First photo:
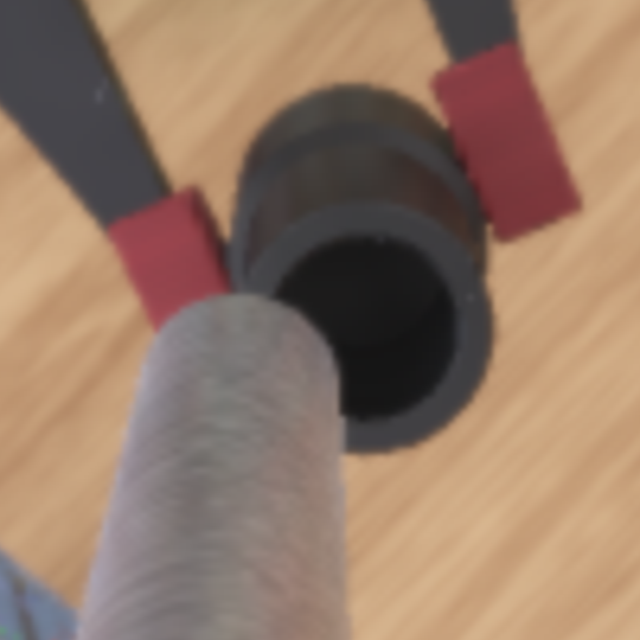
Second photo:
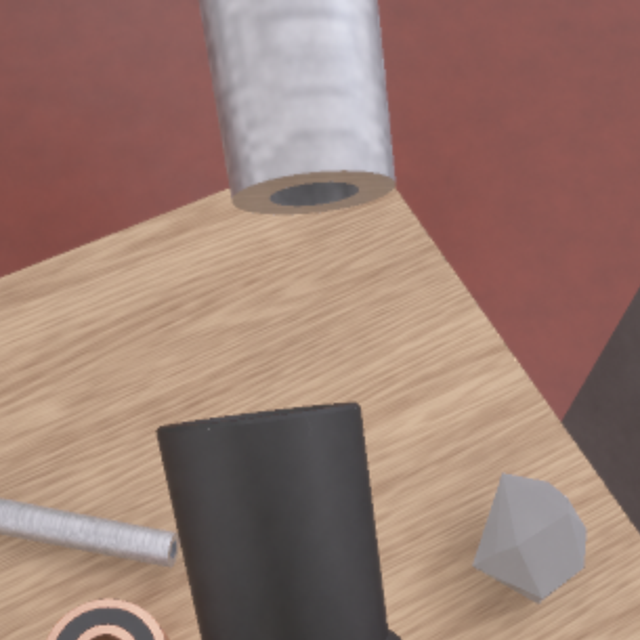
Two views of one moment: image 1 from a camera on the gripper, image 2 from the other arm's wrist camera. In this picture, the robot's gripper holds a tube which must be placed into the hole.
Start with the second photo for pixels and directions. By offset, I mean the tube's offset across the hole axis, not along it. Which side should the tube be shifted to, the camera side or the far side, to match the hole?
The far side, 4.9 mm.

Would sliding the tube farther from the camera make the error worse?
No

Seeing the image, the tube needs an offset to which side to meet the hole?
The left

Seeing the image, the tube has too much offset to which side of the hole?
The right
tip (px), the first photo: (239, 392)
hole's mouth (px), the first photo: (366, 333)
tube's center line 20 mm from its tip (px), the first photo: (231, 484)
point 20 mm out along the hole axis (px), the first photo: (373, 407)
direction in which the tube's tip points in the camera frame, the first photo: [-0.06, -0.44, 0.89]
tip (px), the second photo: (314, 194)
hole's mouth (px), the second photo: (259, 414)
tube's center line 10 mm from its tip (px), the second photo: (295, 53)
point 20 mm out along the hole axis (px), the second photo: (220, 182)
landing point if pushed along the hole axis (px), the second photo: (342, 405)
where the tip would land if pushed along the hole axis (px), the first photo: (245, 329)
